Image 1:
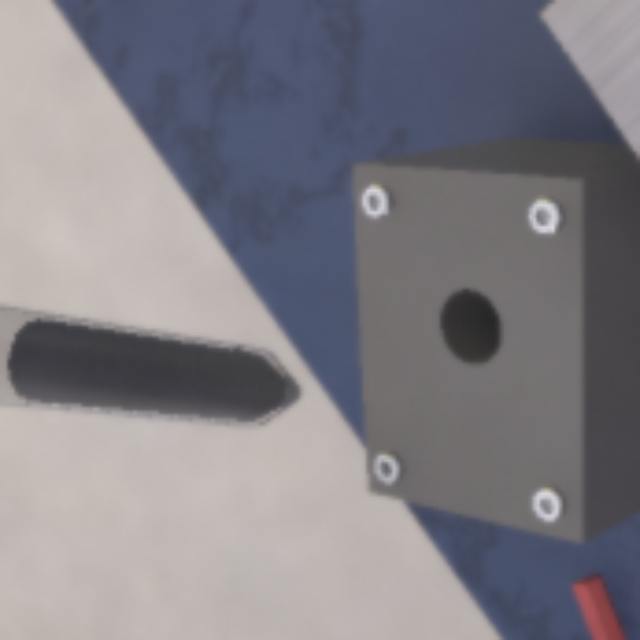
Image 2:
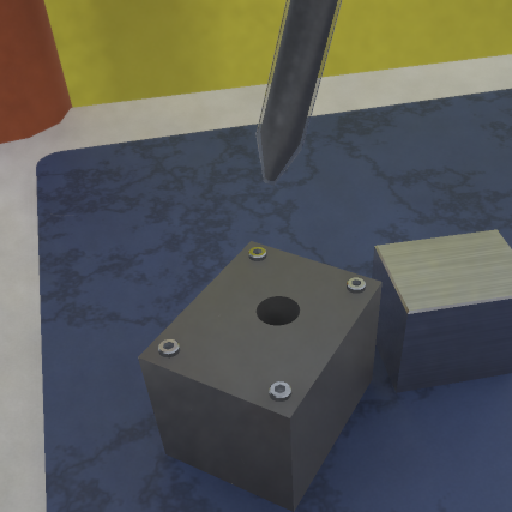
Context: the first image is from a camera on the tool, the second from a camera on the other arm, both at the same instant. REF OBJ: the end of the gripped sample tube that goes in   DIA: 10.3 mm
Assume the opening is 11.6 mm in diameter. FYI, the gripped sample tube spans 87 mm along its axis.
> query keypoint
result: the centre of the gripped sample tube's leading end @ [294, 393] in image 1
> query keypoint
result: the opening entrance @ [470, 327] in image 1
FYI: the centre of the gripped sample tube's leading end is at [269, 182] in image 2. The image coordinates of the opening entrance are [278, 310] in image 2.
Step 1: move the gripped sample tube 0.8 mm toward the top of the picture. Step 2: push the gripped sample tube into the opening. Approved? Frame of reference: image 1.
No. Tilt the gripped sample tube's back end 15° toward the bottom of the picture and 15° to the far side, pivoting on its tip. Then make that move, and slide it straight in.

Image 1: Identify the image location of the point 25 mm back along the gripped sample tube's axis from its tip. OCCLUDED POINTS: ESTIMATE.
[173, 377]

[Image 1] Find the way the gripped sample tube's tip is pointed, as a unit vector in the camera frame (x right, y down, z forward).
[0.42, -0.02, 0.91]

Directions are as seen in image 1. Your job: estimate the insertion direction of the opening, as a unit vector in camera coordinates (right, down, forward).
[0.56, -0.32, 0.76]

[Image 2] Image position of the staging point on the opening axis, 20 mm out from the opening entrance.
[274, 248]

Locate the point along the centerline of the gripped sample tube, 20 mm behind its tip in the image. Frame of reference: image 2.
[292, 88]

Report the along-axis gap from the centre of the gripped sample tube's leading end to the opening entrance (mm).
38.2

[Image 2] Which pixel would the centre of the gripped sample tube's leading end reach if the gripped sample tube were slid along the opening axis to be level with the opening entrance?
[276, 312]

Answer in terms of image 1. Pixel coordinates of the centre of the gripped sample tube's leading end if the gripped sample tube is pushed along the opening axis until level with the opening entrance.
[470, 333]
